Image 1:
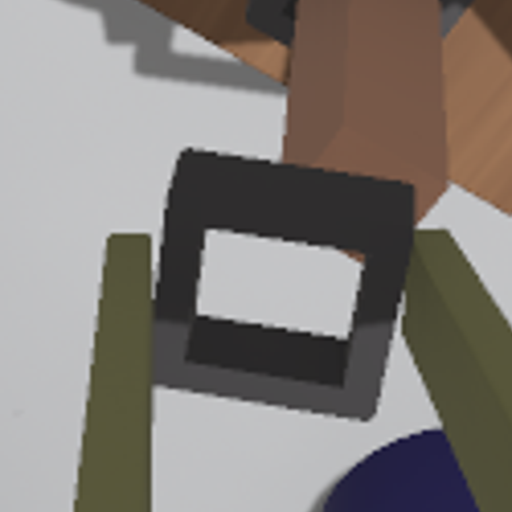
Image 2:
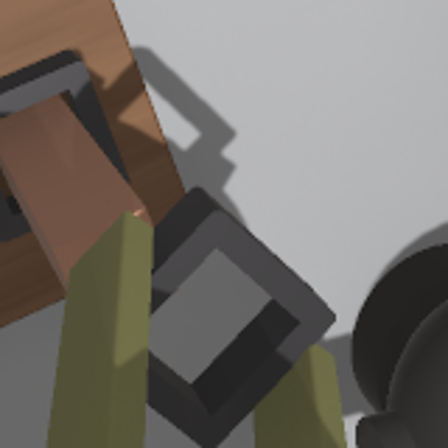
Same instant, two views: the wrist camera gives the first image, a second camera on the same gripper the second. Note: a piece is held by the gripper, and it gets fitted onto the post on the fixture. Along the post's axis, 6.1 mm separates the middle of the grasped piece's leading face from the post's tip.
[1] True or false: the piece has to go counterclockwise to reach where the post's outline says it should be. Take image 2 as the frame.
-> False.
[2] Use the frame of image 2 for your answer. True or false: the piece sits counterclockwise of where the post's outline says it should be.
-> True.
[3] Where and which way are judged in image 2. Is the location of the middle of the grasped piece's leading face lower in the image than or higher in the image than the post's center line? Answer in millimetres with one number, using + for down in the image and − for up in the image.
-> +2.1
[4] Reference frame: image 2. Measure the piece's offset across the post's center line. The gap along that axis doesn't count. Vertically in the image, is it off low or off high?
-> Low
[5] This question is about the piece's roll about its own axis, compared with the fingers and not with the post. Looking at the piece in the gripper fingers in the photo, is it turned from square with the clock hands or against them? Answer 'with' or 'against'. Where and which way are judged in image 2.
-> with
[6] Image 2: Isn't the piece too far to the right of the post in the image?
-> Yes
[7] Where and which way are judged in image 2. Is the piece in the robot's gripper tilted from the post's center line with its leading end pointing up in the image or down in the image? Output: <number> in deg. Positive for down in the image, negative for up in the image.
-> -2
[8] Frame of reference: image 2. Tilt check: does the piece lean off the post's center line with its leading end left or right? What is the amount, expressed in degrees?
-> Left, 1°
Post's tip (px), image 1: [361, 201]
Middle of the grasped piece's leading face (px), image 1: [281, 262]
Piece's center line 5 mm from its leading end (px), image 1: [276, 296]
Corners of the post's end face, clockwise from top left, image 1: [343, 125], [449, 186], [377, 273], [274, 215]
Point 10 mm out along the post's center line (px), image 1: [359, 267]
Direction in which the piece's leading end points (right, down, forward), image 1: [0.15, -0.55, 0.82]
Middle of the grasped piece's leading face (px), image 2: [192, 304]
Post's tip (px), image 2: [116, 270]
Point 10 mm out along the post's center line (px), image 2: [141, 308]
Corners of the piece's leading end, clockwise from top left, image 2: [195, 181], [314, 289], [189, 420], [64, 320]
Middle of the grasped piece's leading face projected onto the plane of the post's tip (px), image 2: [176, 281]
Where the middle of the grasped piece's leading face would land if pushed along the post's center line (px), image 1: [285, 223]
